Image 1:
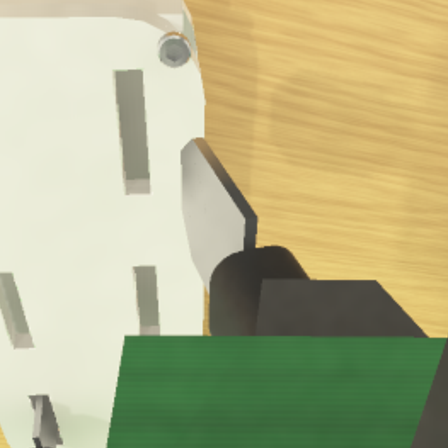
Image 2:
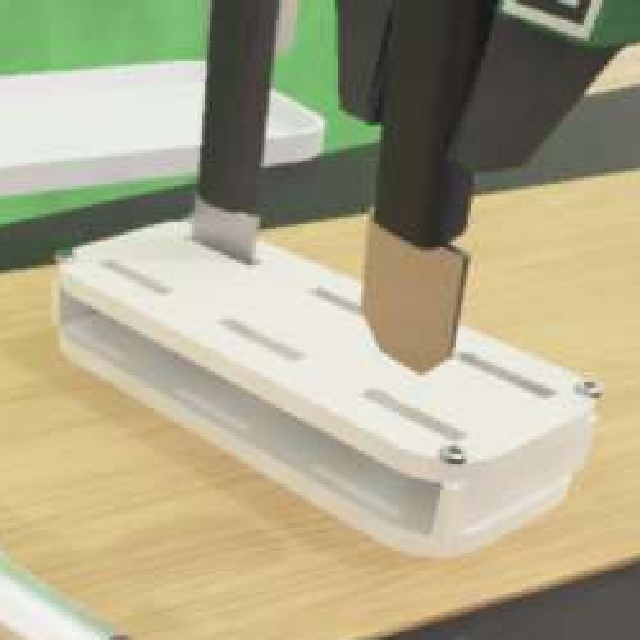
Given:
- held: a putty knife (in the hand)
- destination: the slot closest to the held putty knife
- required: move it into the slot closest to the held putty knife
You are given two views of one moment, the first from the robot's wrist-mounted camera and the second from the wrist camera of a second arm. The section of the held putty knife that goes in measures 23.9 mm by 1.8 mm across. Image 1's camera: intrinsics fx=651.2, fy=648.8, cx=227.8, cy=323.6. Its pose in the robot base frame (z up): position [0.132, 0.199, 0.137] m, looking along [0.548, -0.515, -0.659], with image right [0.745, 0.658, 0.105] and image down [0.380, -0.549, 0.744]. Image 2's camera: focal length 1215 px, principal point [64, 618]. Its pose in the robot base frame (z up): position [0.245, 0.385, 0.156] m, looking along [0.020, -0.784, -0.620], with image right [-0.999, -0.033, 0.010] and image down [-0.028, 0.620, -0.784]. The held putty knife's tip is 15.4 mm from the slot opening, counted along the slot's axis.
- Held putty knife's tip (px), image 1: [183, 179]
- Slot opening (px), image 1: [133, 137]
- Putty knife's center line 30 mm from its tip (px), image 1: [241, 280]
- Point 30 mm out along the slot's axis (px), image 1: [135, 239]
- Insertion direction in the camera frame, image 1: [-0.11, -0.74, 0.66]
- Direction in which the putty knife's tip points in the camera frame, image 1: [-0.33, -0.64, 0.69]
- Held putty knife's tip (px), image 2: [401, 362]
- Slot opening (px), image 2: [412, 413]
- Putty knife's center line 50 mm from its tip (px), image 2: [429, 143]
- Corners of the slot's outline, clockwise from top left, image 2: [357, 393], [373, 387], [469, 434], [454, 441]
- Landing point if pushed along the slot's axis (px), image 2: [388, 426]
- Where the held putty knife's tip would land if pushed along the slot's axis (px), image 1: [178, 132]
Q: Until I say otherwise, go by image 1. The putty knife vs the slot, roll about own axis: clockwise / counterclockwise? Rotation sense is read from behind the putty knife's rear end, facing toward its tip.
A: Clockwise
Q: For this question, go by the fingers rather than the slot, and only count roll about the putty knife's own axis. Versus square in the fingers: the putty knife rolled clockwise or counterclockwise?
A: Clockwise
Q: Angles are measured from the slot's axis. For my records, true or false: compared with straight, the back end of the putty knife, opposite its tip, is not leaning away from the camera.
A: True
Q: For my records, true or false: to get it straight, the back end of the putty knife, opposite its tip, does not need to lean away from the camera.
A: False
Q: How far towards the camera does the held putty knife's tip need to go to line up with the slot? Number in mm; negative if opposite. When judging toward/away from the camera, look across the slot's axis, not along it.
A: -0.8
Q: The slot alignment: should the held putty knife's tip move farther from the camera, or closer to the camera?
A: Farther
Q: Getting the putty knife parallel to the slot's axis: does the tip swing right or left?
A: Right
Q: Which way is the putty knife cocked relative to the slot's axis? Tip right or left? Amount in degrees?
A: Left, 13°
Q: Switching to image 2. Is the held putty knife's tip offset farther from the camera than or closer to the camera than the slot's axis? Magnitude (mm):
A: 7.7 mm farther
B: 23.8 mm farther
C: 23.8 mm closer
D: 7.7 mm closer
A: D
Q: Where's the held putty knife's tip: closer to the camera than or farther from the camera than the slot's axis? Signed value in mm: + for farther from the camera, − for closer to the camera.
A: -7.7
